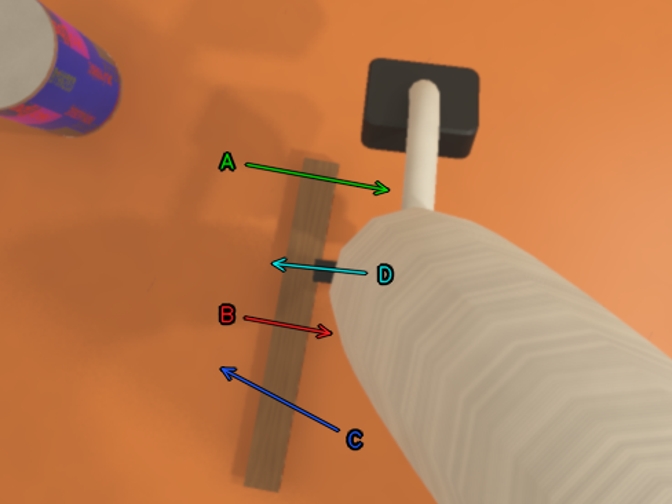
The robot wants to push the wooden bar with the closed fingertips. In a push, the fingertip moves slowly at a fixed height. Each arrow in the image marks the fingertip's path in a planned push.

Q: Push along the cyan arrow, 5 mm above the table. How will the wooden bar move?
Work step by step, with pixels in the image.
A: The push goes from (365, 273) to (273, 263).
In the image, it goes mostly left.
The center of mass is at (292, 322).
The push's line passes above the center of mass.
Pushing left, above the center of mass, turns it counterclockwise.
Answer: It slides, and turns counterclockwise by about 20° (seen from above).
